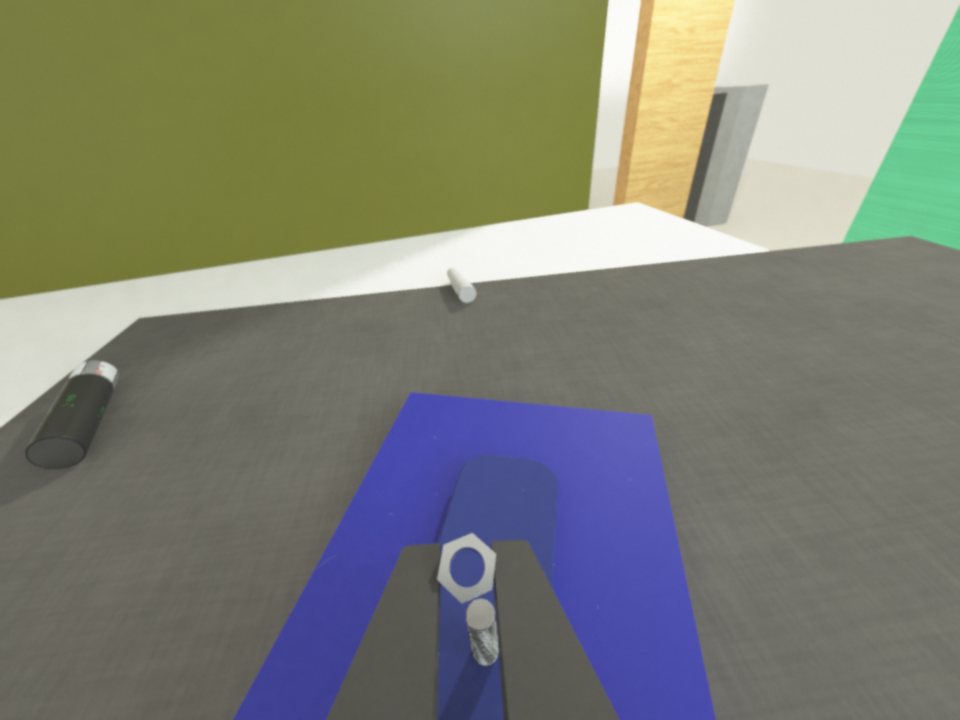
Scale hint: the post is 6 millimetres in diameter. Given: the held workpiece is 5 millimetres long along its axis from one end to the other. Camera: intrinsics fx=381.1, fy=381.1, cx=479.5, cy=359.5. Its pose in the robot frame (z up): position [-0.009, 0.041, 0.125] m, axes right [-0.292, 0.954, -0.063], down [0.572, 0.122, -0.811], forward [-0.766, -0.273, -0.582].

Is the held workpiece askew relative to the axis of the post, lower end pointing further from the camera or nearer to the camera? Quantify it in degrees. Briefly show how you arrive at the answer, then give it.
Lower end at [467, 569]
10 mm back along its center line: [467, 563]
If it were straight, that would be at [462, 541]
The difference has a component of 20.9 px nearer to the camera
At about 5.79 px/mm, that's 20.9 / 5.79 = 3.6 mm
Its back end leans asin(3.6 / 10) = 21° that way, so its lower end points further from the camera
=> Further, 21°
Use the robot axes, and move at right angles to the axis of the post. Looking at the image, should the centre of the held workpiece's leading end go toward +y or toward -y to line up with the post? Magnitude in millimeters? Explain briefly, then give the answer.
Move to the right ≈ 1.2 mm, along [-0.46, 0.89, 0.00]
Move further from the camera ≈ -3.1 mm, along [-0.89, -0.46, 0.00]
y: 1.2 × 0.89 + -3.1 × -0.46 = 2.5 mm
=> +y, 2.5 mm
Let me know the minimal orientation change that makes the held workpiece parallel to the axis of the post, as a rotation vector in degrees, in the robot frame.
[11, -18, 0]
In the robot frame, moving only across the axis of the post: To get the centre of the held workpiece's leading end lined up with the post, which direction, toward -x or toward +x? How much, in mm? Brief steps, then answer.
Move to the right ≈ 1.2 mm, along [-0.46, 0.89, 0.00]
Move further from the camera ≈ -3.1 mm, along [-0.89, -0.46, 0.00]
x: 1.2 × -0.46 + -3.1 × -0.89 = 2.2 mm
=> +x, 2.2 mm
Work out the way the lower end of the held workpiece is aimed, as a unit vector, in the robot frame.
[-0.31, -0.18, -0.93]
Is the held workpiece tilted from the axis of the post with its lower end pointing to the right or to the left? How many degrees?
Left, 1°
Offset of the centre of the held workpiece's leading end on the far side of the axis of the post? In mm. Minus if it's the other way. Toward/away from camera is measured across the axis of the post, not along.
3.1
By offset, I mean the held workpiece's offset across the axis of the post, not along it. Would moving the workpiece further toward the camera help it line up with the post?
Yes
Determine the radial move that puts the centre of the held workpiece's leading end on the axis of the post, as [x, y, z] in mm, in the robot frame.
[2.2, 2.4, 0.0]
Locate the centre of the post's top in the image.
[480, 613]
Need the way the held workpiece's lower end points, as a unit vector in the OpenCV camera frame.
[-0.03, 0.55, 0.83]
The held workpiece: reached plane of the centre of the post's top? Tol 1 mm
No
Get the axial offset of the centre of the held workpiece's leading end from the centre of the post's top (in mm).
12.4 mm
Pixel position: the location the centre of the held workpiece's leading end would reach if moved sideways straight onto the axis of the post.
[476, 585]
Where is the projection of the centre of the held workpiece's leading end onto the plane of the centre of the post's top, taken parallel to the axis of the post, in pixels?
[472, 598]
